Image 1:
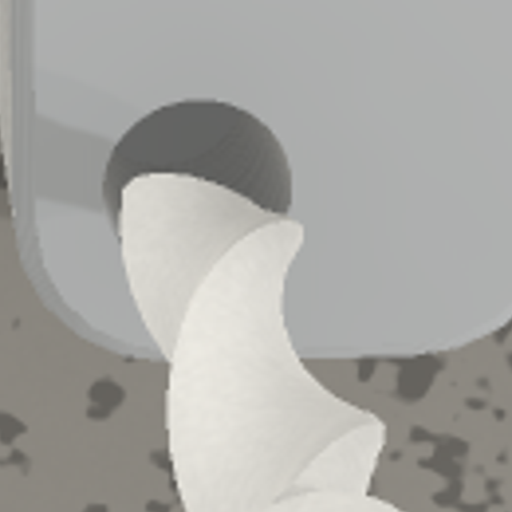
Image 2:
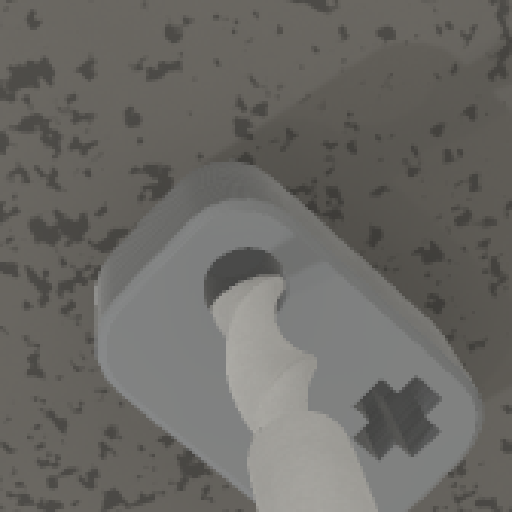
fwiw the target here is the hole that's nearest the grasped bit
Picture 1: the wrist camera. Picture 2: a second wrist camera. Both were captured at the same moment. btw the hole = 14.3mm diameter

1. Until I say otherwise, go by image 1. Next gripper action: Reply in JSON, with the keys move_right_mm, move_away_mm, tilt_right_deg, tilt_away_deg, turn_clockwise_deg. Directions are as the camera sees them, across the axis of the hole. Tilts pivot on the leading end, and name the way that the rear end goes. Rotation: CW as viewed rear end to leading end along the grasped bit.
{"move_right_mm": 0.2, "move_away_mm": -0.3, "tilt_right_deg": 0, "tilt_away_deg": 0, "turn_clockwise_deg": 0}
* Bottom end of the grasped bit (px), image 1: (203, 219)
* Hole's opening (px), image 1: (197, 190)
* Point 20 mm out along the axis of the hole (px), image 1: (231, 292)
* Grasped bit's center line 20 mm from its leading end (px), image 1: (239, 328)
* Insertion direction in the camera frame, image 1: [0.00, -0.24, 0.97]
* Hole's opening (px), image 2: (246, 288)
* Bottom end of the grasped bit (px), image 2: (248, 297)
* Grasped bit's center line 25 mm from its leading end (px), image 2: (267, 357)
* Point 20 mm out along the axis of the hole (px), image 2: (260, 333)
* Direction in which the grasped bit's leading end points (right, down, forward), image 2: [0.00, -0.24, 0.97]
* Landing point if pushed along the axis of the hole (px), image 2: (244, 286)
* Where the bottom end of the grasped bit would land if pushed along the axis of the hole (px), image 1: (195, 195)
